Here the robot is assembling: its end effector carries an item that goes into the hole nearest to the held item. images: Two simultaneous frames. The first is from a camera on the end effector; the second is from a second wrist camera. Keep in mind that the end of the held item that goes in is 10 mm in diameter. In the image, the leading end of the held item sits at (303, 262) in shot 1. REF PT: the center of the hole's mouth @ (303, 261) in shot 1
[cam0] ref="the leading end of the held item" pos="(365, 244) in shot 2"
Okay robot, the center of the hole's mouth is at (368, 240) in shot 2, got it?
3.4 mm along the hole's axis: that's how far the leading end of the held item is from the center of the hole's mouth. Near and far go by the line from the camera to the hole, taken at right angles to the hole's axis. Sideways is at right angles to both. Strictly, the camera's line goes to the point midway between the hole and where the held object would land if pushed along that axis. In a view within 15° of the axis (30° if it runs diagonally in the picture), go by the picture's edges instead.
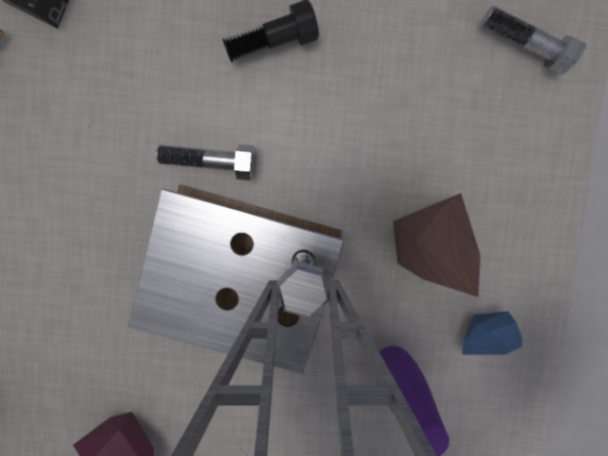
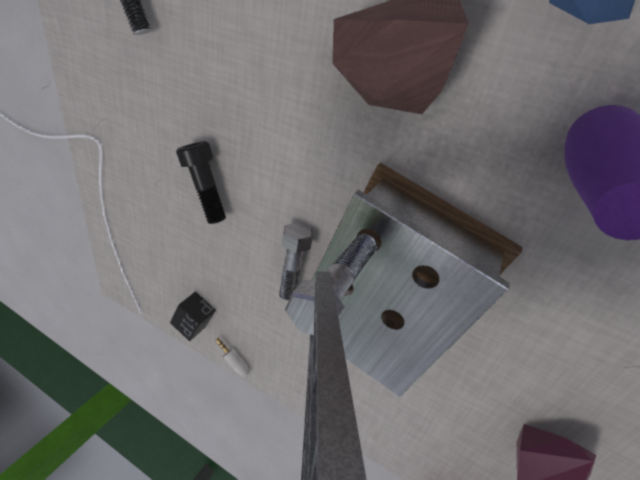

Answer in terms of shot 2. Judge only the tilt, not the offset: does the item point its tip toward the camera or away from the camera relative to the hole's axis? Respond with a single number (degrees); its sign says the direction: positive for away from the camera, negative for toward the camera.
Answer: -0.1

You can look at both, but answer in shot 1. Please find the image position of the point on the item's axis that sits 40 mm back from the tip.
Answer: (303, 285)

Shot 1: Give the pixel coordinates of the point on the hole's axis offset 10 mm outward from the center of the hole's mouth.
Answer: (303, 265)

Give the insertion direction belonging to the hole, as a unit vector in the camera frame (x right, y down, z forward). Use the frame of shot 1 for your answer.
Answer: [0.00, -0.10, 0.99]

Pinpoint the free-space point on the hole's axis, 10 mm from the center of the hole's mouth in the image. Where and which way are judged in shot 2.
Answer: (359, 252)

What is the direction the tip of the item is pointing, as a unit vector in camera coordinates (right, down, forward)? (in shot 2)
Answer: [0.46, -0.45, 0.76]

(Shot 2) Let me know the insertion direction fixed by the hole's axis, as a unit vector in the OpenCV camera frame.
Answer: [0.46, -0.45, 0.76]

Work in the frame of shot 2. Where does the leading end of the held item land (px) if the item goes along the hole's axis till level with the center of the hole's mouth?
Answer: (368, 240)

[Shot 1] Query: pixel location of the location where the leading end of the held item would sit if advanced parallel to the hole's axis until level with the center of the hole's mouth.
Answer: (303, 261)
